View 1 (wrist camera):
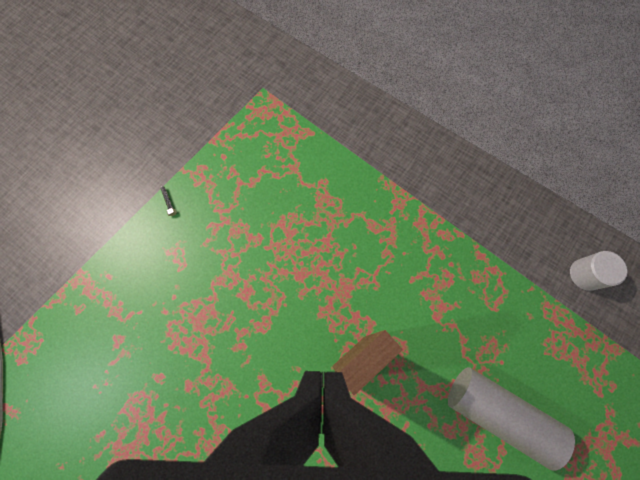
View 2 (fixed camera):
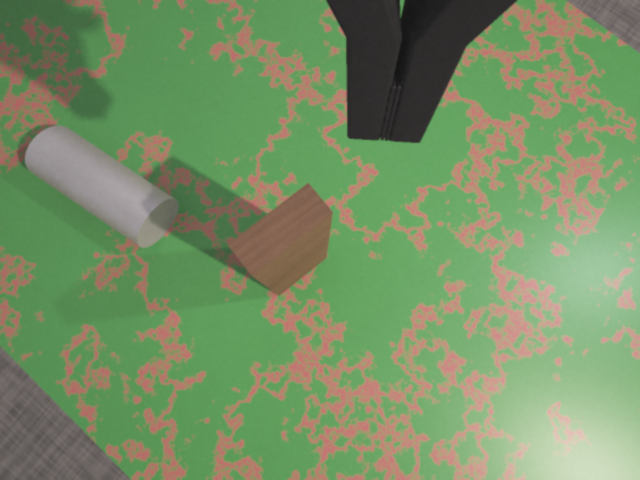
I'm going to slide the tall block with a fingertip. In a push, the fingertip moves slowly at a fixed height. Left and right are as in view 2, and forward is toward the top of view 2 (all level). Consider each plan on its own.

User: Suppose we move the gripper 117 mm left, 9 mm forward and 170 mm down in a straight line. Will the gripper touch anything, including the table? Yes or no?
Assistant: Yes

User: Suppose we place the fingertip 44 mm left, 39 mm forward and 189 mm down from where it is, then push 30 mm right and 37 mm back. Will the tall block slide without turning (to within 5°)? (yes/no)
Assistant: no

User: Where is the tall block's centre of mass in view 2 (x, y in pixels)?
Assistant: (290, 253)

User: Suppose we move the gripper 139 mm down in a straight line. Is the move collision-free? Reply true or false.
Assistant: false

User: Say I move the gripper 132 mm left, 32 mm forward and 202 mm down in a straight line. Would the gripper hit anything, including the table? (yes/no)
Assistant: yes
